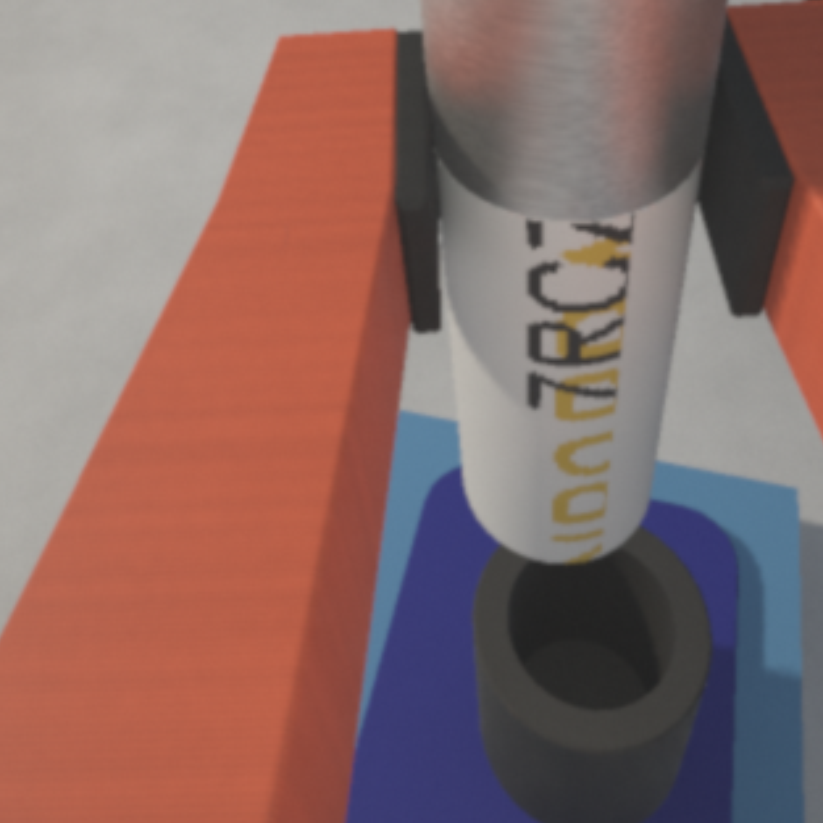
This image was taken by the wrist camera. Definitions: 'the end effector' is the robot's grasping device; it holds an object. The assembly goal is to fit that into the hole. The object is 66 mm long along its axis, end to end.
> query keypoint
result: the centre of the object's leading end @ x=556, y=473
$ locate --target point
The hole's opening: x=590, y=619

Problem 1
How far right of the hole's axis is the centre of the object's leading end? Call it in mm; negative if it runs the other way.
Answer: -4.9
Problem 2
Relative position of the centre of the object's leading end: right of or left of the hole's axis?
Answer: Left
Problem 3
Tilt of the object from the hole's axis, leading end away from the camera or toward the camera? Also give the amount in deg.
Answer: 1° away
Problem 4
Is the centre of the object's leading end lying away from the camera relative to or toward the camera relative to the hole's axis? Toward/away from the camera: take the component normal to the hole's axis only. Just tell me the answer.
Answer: Toward
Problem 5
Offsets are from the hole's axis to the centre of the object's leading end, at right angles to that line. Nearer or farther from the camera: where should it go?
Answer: farther
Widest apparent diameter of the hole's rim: 179 px
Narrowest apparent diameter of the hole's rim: 160 px
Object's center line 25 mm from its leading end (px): x=560, y=316
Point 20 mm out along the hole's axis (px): x=598, y=544
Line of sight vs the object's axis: 29°
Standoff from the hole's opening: 41.2 mm
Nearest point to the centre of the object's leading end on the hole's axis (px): x=608, y=443
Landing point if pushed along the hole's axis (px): x=548, y=645
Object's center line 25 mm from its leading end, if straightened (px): x=562, y=313
